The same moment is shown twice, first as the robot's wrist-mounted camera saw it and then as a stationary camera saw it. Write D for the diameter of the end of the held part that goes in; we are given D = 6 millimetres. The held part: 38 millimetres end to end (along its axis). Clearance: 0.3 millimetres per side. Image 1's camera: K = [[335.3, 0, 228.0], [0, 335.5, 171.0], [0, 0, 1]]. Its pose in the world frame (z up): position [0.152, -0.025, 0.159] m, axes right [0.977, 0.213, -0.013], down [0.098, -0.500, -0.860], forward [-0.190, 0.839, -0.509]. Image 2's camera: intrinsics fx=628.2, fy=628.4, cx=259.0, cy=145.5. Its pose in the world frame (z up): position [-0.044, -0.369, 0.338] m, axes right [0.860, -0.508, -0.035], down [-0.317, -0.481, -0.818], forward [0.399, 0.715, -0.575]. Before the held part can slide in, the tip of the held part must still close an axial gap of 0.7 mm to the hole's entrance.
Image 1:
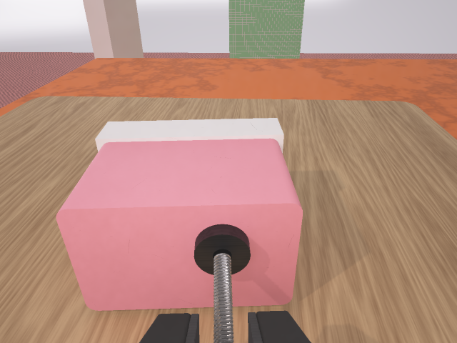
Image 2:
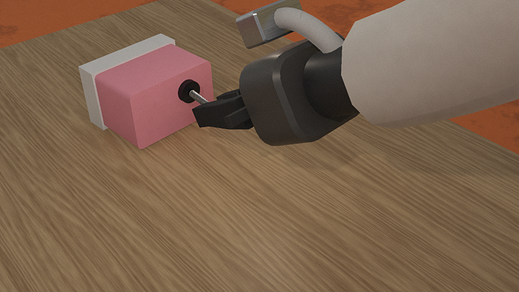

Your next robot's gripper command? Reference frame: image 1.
Swing the held part's rear end 11° toward the viewer, pivoting on its tip. Then guide it straight in.
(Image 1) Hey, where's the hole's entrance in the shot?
(222, 256)
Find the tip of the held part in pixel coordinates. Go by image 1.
(222, 257)
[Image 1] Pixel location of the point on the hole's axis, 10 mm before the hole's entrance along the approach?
(222, 278)
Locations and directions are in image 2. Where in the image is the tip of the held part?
(191, 92)
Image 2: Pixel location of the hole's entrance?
(191, 92)
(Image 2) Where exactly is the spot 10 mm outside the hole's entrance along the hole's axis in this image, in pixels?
(198, 96)
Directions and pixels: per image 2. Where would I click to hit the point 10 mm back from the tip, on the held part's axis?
(199, 98)
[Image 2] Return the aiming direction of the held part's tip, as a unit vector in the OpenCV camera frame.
[-0.69, -0.54, 0.48]
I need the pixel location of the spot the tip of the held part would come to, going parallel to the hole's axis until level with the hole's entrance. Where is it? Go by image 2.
(191, 92)
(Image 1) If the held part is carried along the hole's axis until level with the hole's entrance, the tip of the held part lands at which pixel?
(222, 256)
